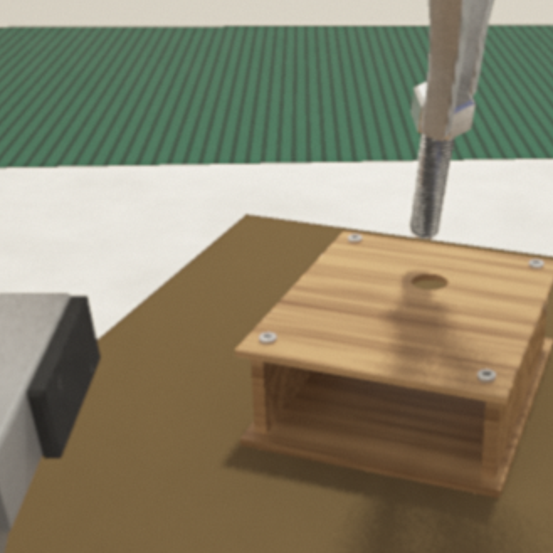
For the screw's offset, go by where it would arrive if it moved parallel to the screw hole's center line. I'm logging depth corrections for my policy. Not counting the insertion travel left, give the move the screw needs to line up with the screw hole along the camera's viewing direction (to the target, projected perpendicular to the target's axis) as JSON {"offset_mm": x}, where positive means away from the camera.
{"offset_mm": -7}
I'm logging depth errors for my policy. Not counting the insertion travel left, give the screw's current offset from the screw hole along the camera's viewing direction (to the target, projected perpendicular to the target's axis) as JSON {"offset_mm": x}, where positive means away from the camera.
{"offset_mm": 7}
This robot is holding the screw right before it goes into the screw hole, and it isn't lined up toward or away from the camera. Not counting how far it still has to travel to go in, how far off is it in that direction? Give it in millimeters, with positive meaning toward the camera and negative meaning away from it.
-7 mm
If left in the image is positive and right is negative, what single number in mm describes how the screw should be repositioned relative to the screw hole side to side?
-2 mm
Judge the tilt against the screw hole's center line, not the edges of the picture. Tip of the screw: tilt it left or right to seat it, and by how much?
Right by 5.5°
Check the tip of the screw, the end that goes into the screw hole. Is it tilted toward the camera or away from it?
Away from it
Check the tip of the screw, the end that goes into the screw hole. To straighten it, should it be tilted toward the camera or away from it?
Toward the camera
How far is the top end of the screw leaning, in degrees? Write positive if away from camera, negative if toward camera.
-18.6°
